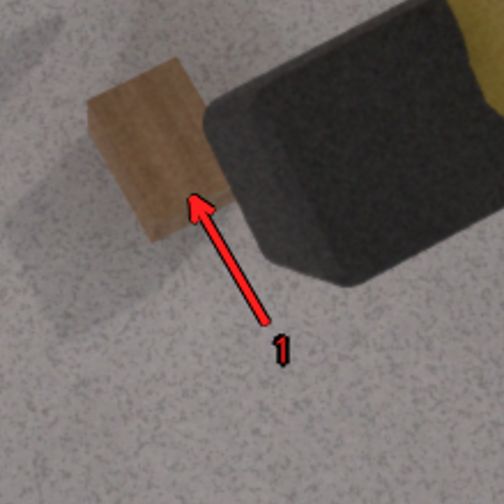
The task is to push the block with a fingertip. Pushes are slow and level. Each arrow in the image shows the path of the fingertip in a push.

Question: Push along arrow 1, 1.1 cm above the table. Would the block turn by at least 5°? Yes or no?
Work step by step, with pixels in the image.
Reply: The push goes from (265, 322) to (193, 199).
In the image, it goes mostly up.
The center of mass is at (163, 152).
The push's line passes through the center of mass.
Pushing up, through the center of mass, slides it with almost no turn.
Answer: No
